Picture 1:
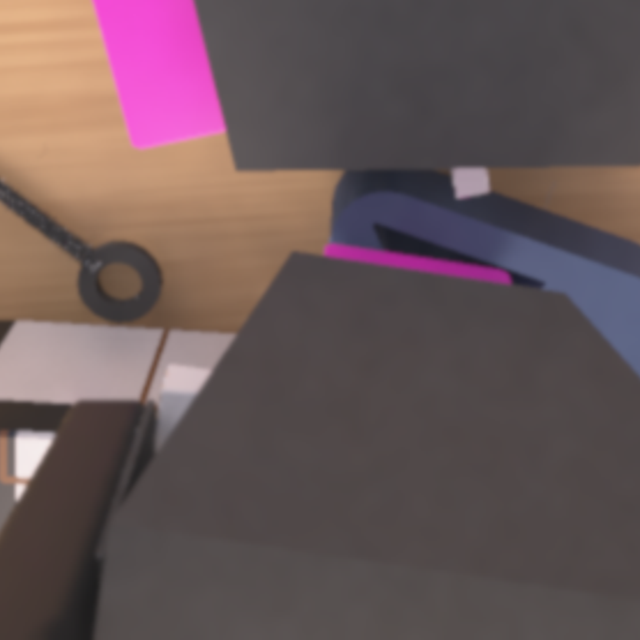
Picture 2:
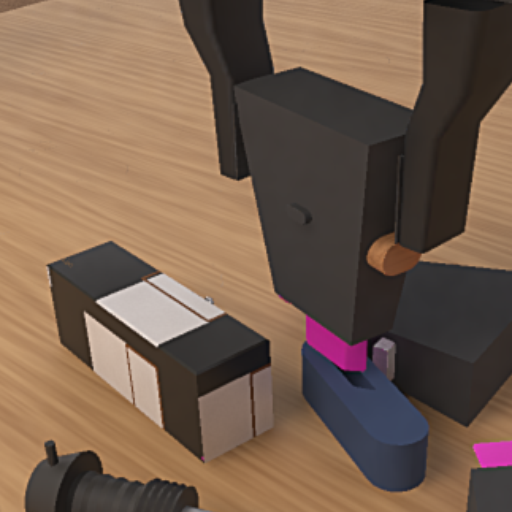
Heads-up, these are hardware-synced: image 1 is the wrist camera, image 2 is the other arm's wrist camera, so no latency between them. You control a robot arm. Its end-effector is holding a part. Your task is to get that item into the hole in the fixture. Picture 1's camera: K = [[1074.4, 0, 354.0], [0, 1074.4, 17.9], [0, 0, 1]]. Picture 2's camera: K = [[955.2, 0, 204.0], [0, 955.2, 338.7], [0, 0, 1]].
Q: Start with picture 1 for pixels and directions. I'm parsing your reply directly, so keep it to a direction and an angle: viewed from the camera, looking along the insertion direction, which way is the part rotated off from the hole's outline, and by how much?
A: counterclockwise 11°

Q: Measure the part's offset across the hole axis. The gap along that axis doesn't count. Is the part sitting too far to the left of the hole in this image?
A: Yes

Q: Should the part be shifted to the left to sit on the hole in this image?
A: No

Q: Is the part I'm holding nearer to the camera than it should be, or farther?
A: It's nearer than it should be.

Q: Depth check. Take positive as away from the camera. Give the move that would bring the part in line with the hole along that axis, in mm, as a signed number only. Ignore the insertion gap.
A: +1.2

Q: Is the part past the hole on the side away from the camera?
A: No
